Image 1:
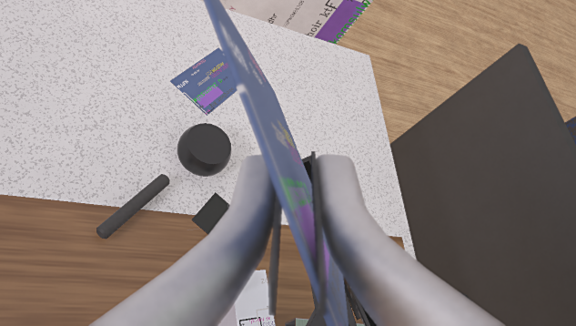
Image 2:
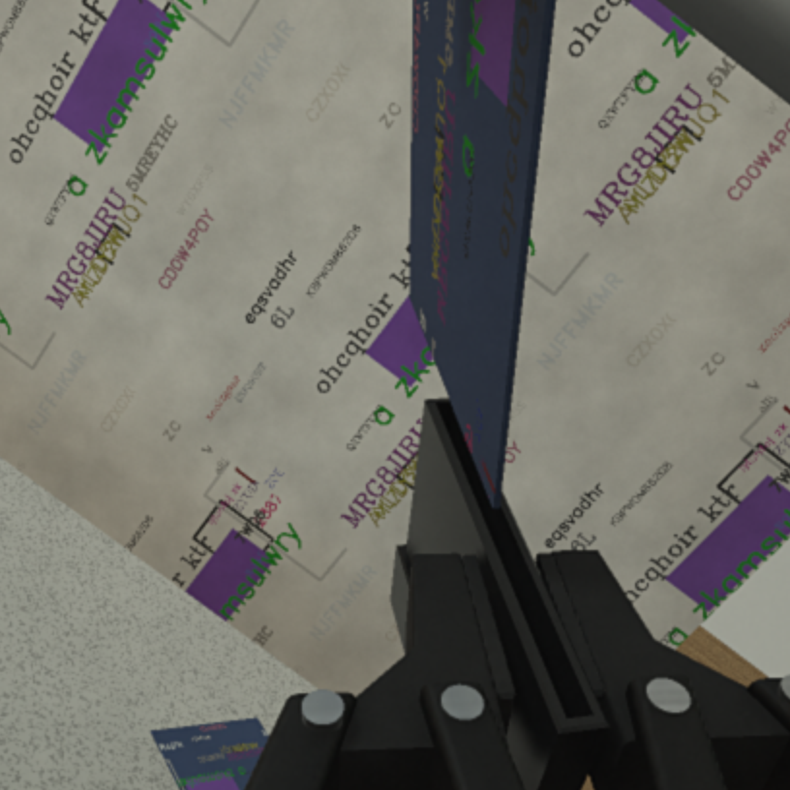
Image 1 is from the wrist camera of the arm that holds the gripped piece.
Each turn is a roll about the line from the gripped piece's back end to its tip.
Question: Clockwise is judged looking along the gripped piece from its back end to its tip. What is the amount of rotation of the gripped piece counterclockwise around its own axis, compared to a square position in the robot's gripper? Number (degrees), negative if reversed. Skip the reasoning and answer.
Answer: 21.7

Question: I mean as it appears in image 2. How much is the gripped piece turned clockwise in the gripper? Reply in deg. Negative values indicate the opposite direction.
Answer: -21.7

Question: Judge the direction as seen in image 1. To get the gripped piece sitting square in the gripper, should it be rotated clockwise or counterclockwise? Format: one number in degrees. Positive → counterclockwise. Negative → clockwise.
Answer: -21.7

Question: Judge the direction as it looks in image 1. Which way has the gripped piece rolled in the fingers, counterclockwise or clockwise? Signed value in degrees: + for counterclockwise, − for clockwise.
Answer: 21.7
